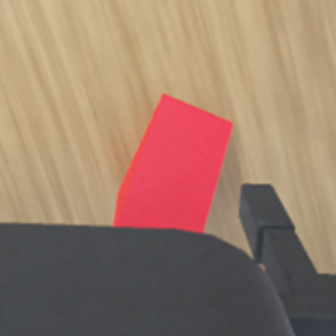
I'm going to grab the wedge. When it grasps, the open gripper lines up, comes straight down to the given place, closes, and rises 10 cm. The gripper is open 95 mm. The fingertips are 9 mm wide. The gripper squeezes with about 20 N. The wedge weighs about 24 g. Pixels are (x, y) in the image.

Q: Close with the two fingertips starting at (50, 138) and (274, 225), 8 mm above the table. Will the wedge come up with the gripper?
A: Yes.
